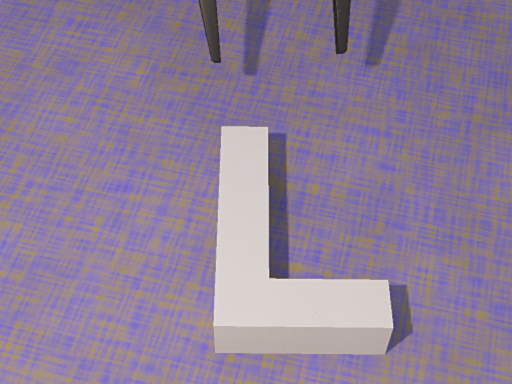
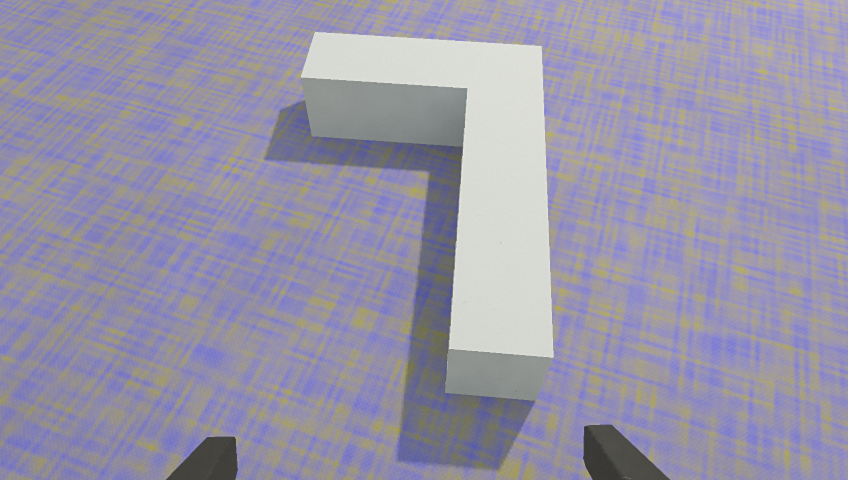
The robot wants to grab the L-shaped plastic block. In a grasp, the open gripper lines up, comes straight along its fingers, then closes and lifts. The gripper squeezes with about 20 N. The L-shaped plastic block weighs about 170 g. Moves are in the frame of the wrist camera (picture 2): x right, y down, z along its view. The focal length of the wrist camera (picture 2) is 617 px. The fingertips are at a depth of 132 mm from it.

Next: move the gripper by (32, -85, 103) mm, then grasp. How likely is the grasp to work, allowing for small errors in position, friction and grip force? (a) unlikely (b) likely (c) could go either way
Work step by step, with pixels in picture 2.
Open fingertips: (403, 134) and (597, 131)
Their height above the table: 23 mm
Way in: clear.
The fingers overlap it by 17 mm from their tips.
Width at the pads: 30 mm
Once gripped, the pads press on it about 5° from head-on.
Weight: about 170 g
Center of mass: (460, 160)
The pads can hold that.
Answer: b
